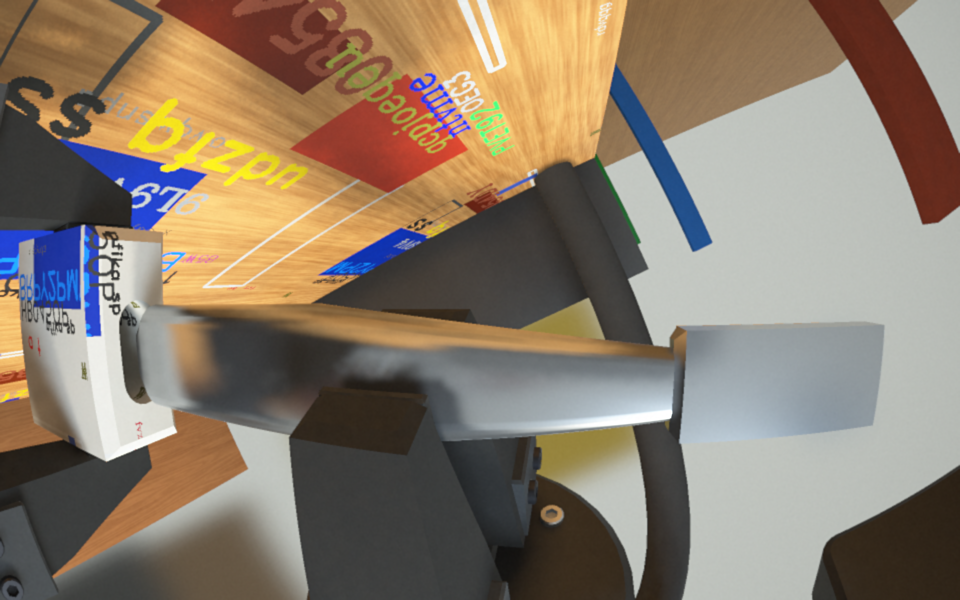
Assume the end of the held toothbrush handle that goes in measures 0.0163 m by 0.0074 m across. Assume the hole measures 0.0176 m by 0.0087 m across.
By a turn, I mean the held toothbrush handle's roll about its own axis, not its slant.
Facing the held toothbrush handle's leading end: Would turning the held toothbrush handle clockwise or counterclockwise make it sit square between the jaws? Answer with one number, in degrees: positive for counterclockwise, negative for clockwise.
-25
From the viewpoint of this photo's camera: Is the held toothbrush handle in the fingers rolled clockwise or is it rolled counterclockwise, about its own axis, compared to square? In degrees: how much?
clockwise, 25°
